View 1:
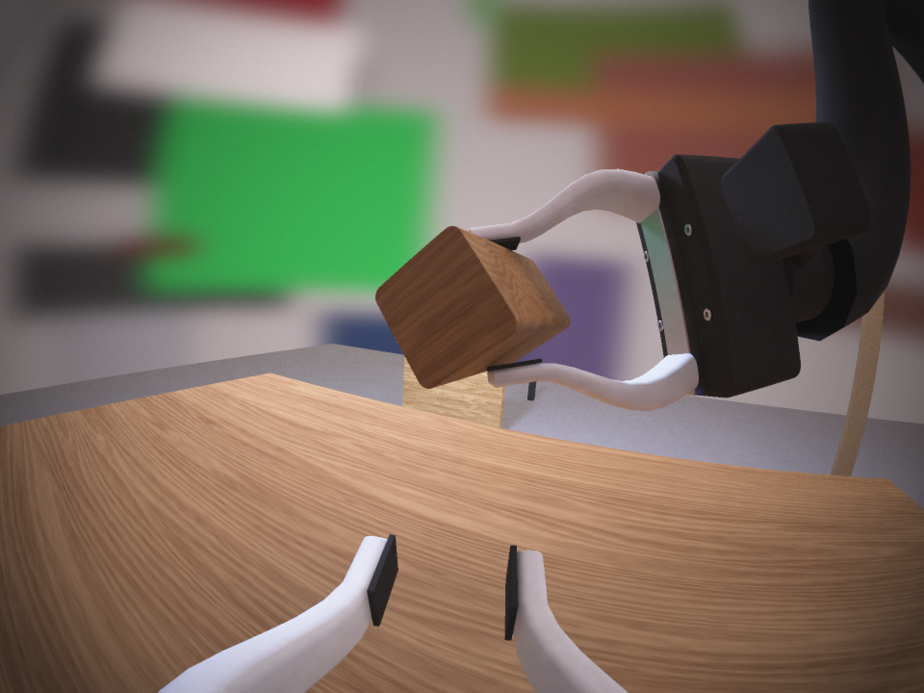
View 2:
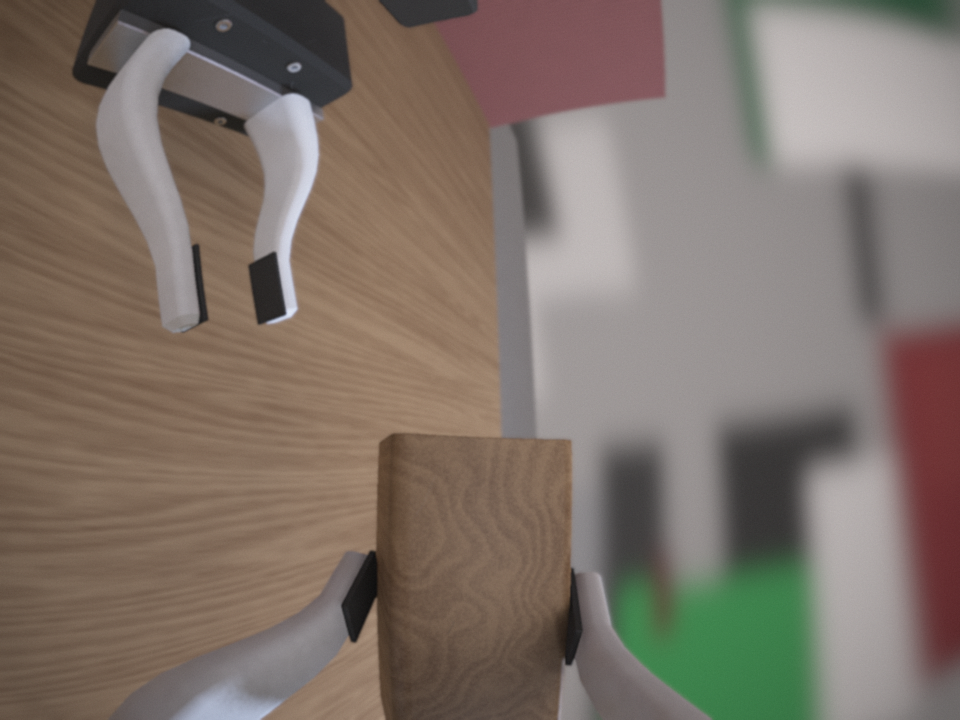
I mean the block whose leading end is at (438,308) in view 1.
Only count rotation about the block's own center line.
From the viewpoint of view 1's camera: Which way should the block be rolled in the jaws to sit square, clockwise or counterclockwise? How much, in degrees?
Clockwise, 22 degrees
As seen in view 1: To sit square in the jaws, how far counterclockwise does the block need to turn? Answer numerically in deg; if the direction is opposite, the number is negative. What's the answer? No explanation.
-22
